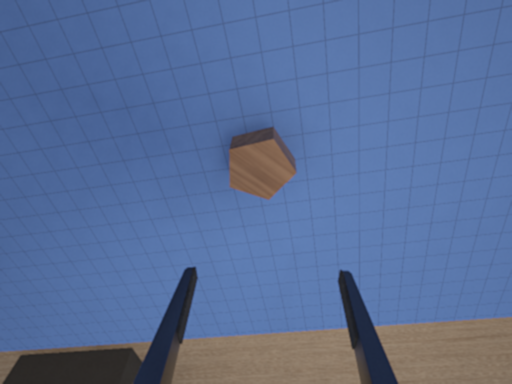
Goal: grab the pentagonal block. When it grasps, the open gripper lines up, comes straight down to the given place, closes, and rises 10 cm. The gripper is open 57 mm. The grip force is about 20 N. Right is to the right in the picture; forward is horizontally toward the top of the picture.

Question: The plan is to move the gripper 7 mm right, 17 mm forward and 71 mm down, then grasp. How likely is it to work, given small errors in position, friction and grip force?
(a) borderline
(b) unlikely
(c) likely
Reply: a
